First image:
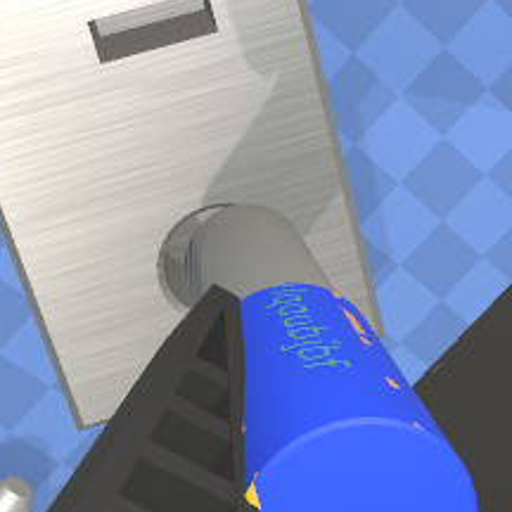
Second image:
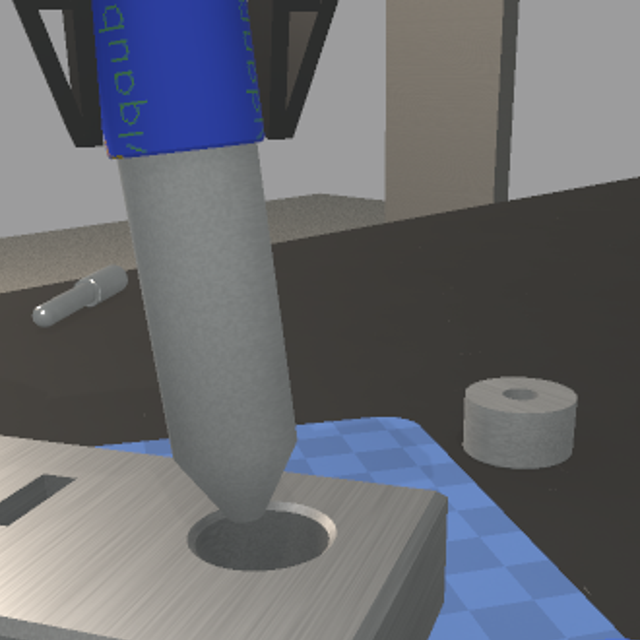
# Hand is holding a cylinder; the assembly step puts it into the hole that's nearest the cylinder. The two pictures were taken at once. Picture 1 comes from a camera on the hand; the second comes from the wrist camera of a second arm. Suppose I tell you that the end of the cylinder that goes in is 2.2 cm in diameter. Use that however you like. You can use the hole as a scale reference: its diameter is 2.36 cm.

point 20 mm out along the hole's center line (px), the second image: [256, 427]
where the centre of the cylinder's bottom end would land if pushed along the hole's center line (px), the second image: [246, 521]
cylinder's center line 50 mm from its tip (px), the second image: [200, 232]
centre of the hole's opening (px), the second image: [262, 533]
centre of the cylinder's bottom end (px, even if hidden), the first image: [237, 242]
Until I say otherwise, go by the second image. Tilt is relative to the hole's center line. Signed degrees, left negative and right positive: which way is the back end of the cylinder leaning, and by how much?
-5°
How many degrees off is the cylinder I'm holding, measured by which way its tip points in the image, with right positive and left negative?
5°
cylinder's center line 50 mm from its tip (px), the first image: [275, 334]
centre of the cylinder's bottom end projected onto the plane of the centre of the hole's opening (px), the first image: [236, 239]
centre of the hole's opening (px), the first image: [224, 265]
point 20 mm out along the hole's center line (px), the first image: [237, 310]
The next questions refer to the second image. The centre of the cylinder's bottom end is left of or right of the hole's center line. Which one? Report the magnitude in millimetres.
left, 2.6 mm
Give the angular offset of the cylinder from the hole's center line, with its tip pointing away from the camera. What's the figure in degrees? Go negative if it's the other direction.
-4
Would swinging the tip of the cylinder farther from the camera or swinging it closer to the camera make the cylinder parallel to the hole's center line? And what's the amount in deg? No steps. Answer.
farther, 4 degrees
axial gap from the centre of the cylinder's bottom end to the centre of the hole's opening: 1.2 mm
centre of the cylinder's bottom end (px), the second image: [246, 515]
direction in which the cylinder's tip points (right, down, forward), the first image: [-0.19, -0.23, 0.95]
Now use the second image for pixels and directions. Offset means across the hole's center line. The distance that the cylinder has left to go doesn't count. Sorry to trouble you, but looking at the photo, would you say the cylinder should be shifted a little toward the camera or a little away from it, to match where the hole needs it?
toward
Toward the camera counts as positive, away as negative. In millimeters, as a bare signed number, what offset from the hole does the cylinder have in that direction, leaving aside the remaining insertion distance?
-5.3
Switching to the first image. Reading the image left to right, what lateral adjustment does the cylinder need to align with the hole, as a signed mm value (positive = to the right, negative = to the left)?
-3.7 mm
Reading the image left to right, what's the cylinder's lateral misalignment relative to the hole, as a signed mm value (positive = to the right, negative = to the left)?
+3.7 mm
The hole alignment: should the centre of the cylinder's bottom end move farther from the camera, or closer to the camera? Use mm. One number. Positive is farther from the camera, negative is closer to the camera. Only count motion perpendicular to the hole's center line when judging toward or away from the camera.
+4.5
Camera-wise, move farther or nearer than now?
Farther
